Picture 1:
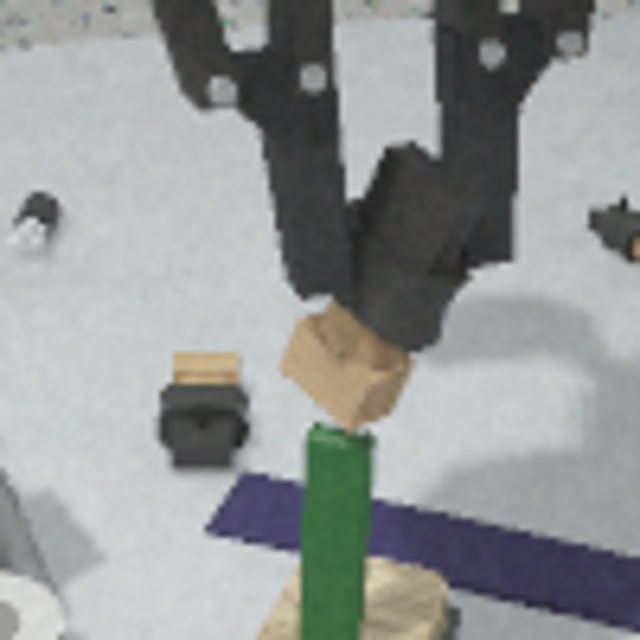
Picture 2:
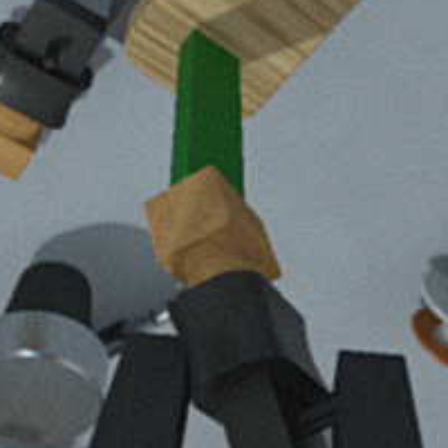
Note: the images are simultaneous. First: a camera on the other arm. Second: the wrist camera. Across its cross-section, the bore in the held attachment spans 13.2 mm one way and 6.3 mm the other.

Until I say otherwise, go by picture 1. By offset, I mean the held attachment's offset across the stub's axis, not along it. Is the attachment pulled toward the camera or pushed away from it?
pushed
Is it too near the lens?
No
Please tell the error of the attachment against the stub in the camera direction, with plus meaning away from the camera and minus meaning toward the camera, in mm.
+4 mm
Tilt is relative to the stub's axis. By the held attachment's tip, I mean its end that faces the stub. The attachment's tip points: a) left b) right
a
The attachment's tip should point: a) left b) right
b
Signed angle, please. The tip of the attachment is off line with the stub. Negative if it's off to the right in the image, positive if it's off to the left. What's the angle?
18°
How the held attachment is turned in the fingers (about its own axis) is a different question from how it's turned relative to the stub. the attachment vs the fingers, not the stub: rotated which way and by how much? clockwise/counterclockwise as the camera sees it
counterclockwise, 27°
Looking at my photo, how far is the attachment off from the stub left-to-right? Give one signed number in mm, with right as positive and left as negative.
-2 mm
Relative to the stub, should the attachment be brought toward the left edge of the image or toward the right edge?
It should be brought toward the right edge.
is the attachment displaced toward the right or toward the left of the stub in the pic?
toward the left
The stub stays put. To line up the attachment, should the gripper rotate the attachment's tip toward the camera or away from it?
Rotate the tip 6° toward the camera.
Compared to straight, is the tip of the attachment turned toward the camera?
No
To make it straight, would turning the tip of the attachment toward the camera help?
Yes
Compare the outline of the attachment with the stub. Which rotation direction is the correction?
Counterclockwise
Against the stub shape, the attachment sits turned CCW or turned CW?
CW
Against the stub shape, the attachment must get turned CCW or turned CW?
CCW
